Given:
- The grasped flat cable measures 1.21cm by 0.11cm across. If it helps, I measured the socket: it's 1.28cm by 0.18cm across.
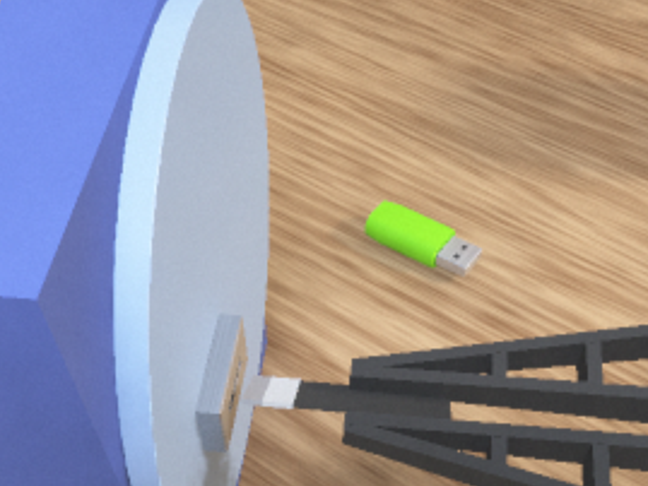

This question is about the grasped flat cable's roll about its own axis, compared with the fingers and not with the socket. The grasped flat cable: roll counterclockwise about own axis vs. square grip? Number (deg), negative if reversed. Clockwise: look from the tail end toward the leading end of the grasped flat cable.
-29
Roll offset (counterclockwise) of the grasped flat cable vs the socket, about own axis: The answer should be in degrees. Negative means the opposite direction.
-29
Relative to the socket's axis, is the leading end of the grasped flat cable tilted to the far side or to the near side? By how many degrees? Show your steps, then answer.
If it were straight, the grasped flat cable would be seen about 80° from end-on
It's seen about 80° from end-on
Its tail end leans 80 - 80 = 0°
=> 0°
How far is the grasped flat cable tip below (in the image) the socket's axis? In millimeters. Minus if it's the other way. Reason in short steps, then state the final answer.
Leading end at (247, 389), socket at (235, 384)
Gap along the axis ≈ 2.8 mm
Pushed straight in, it lands at (234, 387)
Its miss has a component of 3.7 px toward the bottom of the picture
Scale that way ≈ 4.94 px/mm
Offset = 3.7 / 4.94 = 0.7 mm
=> 0.7
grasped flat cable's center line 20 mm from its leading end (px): (345, 398)
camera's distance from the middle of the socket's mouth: 16.2 cm
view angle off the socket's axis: 80°
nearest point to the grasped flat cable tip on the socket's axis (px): (249, 385)
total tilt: 0°
